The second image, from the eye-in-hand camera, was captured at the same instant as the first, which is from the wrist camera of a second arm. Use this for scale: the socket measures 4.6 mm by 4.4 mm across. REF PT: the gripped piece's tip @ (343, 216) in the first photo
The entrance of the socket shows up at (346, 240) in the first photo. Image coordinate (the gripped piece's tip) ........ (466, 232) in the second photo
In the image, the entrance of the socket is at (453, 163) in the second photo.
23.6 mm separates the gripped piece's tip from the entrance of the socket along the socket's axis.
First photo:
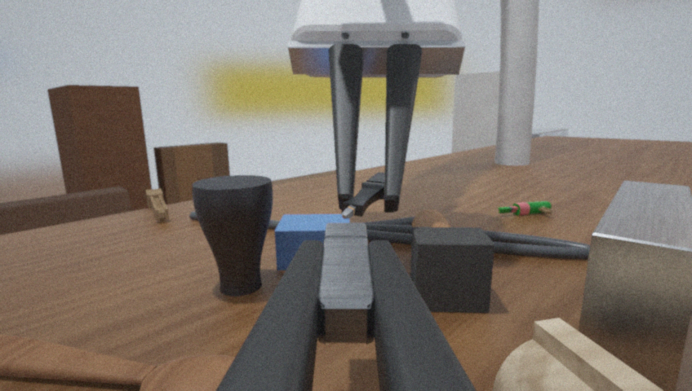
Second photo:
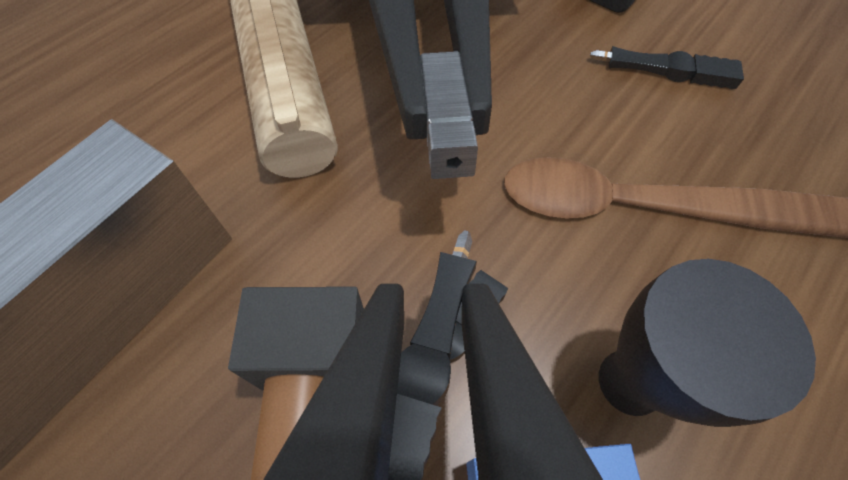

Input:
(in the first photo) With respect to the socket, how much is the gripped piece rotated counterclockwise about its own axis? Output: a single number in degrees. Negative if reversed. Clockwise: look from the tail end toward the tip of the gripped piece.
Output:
0
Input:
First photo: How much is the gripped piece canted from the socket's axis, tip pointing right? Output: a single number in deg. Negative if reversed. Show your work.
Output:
Tip at (343, 216)
50 mm back along its center line: (380, 184)
If it were straight, that would be at (344, 180)
The difference has a component of 36.0 px right
At about 1.96 px/mm, that's 36.0 / 1.96 = 18.4 mm
Its tail end leans asin(18.4 / 50) = 22° that way, so its tip points left
Final answer: -22
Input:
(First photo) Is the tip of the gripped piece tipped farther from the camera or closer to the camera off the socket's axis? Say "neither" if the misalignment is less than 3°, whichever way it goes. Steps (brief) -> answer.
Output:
Tip at (343, 216)
50 mm back along its center line: (380, 184)
If it were straight, that would be at (344, 180)
The difference has a component of 2.3 px farther from the camera
At about 1.87 px/mm, that's 2.3 / 1.87 = 1.2 mm
Its tail end leans asin(1.2 / 50) = 1° that way, so its tip points closer to the camera
Final answer: neither
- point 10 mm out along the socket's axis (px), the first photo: (346, 228)
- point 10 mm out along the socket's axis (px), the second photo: (457, 189)
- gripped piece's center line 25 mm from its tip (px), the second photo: (440, 318)
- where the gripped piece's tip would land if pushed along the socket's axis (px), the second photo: (456, 165)
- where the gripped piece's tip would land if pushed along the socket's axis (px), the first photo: (343, 243)
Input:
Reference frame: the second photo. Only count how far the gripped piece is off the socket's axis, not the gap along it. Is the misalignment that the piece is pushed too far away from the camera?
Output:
Yes
